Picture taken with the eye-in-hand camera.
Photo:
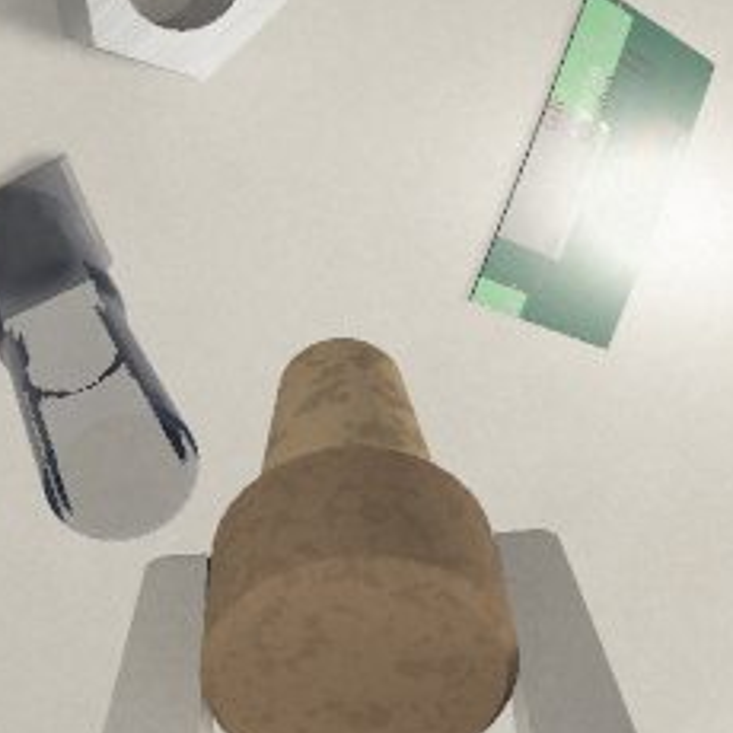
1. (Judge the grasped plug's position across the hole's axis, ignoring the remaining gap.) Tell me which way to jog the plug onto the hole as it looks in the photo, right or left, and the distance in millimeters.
Left, 18 millimeters

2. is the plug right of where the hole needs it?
yes

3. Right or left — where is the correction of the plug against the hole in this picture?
Left

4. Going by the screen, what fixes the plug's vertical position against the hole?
Bring it lower

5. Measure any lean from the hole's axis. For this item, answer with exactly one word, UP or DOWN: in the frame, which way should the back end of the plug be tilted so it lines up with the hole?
UP

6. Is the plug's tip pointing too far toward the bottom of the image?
No

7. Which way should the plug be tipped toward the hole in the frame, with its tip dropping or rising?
dropping

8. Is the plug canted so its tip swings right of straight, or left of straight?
Right
